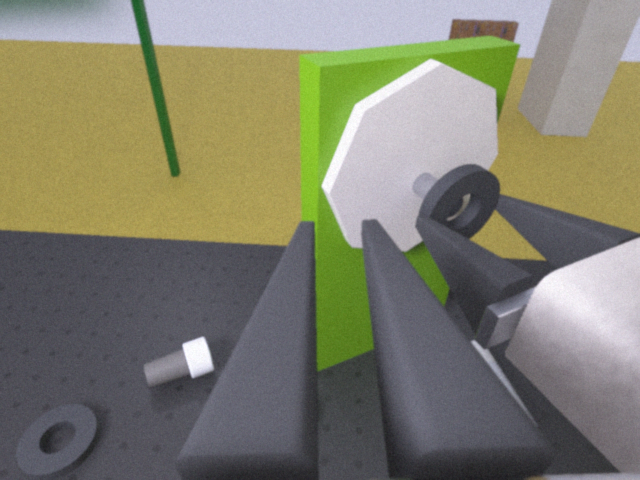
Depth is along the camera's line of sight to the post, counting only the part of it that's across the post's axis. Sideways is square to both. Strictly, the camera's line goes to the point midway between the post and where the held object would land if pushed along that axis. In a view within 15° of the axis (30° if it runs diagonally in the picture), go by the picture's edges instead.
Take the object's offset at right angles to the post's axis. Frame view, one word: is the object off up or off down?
up
